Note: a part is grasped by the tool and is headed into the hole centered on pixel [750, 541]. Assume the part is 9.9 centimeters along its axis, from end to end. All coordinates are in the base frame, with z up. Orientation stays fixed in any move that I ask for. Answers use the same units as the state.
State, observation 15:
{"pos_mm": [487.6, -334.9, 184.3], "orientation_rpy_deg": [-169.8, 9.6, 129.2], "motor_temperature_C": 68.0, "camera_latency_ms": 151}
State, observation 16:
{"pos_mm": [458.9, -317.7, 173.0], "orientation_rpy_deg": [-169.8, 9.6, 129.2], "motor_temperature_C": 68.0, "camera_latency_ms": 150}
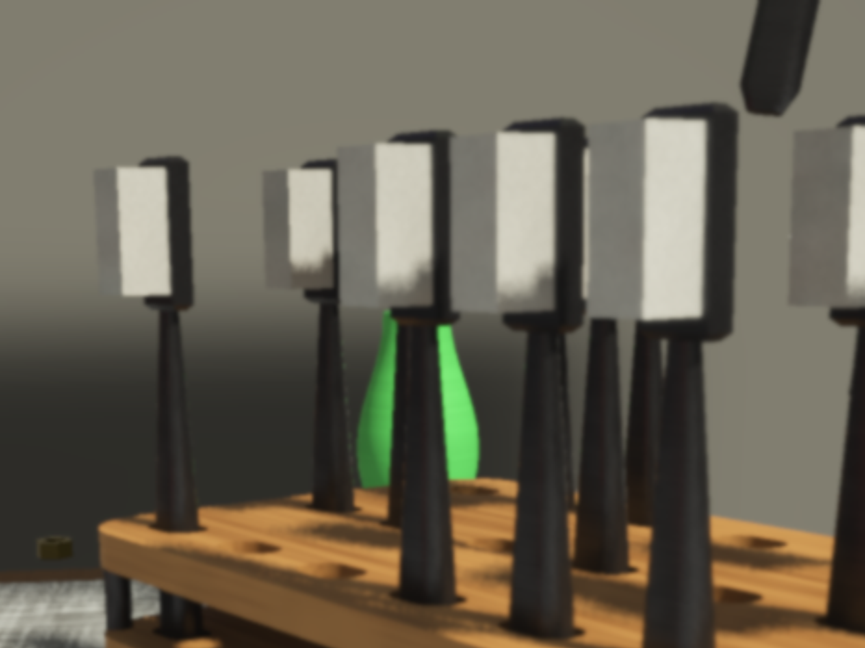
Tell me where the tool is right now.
[458.9, -317.7, 173.0]
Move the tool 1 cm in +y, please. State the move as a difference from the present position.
[0.0, 10.0, 0.0]
